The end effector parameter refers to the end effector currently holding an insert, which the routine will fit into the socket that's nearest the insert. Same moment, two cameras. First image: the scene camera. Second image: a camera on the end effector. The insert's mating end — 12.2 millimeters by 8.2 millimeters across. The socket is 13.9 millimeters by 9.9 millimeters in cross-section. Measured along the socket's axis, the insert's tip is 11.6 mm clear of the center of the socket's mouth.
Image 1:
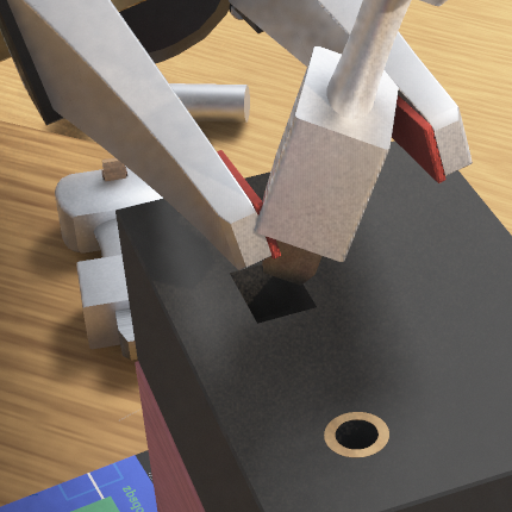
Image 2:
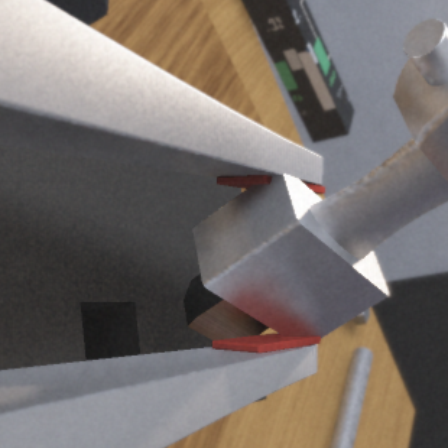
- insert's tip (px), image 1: (285, 265)
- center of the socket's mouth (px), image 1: (272, 289)
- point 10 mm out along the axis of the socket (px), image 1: (268, 239)
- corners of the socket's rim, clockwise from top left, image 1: (229, 273), (287, 257), (317, 307), (257, 323)
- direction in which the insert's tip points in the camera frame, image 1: [-0.32, 0.81, 0.48]
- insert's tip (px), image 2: (202, 322)
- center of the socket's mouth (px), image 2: (112, 331)
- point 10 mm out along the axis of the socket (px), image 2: (162, 323)
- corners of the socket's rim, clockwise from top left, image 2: (80, 302), (135, 302), (140, 358), (86, 364)
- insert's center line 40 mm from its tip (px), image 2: (390, 198)
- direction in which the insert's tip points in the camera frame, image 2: [-0.82, 0.53, 0.23]
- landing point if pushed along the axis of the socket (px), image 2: (146, 331)
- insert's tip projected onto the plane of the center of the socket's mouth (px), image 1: (289, 324)
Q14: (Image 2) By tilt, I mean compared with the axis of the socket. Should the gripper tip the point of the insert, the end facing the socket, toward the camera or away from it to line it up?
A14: Away from it
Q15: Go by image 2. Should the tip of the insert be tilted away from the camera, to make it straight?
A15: Yes
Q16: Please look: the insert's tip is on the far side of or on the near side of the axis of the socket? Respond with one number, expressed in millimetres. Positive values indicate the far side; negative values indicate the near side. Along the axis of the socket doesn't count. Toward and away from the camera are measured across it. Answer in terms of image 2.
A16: 9.2
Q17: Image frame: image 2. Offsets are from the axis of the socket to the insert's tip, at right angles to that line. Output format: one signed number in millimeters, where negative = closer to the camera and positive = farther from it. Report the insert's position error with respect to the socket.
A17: 9.2
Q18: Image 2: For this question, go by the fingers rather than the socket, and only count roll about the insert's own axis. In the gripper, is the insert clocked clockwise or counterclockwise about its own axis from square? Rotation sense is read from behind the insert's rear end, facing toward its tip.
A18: clockwise
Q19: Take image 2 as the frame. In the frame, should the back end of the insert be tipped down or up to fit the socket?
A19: down
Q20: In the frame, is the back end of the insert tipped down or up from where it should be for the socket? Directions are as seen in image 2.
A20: up
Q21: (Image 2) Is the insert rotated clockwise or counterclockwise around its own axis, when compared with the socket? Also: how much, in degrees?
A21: clockwise, 28 deg
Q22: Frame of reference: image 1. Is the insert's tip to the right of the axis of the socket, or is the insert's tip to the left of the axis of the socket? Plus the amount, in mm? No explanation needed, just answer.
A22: right, 2.3 mm
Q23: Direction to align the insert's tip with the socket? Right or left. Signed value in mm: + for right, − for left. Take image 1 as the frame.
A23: -2.3
